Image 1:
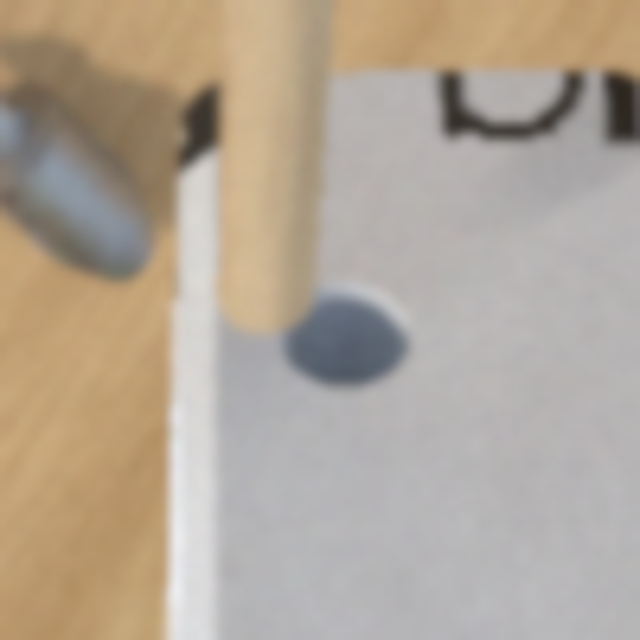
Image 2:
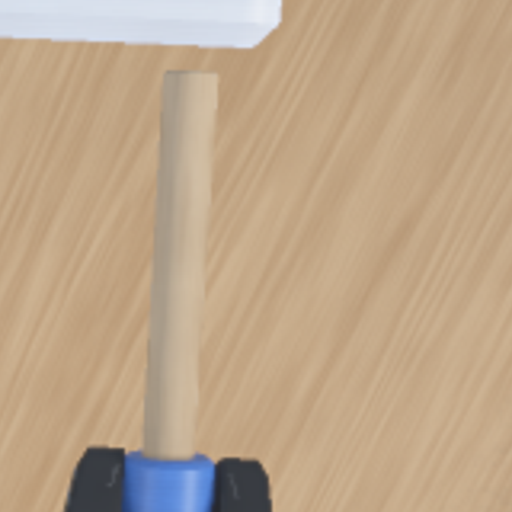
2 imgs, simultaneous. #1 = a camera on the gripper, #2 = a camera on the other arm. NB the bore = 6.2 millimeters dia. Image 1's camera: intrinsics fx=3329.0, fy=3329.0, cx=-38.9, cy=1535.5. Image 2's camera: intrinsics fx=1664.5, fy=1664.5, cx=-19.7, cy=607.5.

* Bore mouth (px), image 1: [345, 335]
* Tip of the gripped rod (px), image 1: [265, 294]
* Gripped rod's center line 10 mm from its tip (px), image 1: [272, 144]
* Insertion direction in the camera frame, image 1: [0.04, 0.38, 0.92]
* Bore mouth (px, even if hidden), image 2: [146, 38]
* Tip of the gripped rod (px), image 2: [191, 72]
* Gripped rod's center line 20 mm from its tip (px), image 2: [176, 317]
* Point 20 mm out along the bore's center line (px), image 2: [129, 284]
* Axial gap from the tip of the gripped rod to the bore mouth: 3 mm
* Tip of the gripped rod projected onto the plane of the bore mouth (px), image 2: [193, 40]
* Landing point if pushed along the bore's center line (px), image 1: [262, 333]

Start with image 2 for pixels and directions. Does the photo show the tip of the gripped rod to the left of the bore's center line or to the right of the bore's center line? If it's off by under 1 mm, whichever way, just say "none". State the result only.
Right

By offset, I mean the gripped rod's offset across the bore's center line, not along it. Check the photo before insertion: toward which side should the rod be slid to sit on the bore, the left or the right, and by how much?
The left, 4 mm
